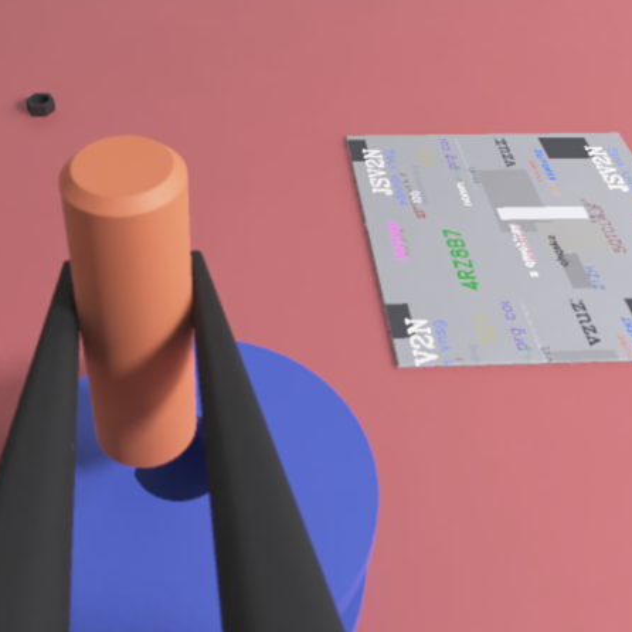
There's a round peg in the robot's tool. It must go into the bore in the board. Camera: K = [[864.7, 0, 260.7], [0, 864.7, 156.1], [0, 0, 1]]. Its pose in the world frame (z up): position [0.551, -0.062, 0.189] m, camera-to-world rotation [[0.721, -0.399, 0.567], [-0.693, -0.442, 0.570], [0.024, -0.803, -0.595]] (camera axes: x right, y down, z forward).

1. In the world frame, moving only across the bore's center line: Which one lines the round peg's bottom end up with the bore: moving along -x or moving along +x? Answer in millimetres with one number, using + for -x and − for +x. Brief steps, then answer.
Move right ≈ 6.6 mm, along [0.82, -0.58, 0.00]
Move to the far side ≈ 0.0 mm, along [0.58, 0.82, 0.00]
x: 6.6 × 0.82 + 0.0 × 0.58 = 5.4 mm
Answer: -5.4

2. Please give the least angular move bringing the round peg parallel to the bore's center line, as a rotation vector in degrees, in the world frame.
[0, 0, 0]

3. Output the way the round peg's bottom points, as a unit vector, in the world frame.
[0.00, 0.00, -1.00]

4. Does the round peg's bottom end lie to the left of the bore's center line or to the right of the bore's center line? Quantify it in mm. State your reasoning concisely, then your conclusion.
Bottom at (146, 430), bore at (181, 456)
Gap along the axis ≈ 10.0 mm
Pushed straight in, it lands at (149, 460)
Its miss has a component of 32.5 px left
Scale that way ≈ 4.91 px/mm
Offset = 32.5 / 4.91 = 6.6 mm
Answer: Left, 6.6 mm

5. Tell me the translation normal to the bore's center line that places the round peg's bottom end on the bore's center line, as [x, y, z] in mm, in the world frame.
[5.4, -3.8, 0.0]

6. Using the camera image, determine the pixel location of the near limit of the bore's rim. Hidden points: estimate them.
(185, 501)

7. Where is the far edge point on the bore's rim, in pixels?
(177, 415)

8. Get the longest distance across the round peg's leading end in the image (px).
80 px

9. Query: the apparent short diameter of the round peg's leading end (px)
66 px

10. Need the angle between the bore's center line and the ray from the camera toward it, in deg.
34°

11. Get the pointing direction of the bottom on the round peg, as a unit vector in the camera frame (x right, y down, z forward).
[-0.02, 0.80, 0.60]

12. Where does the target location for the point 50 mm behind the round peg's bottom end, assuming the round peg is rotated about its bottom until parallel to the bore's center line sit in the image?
(129, 242)
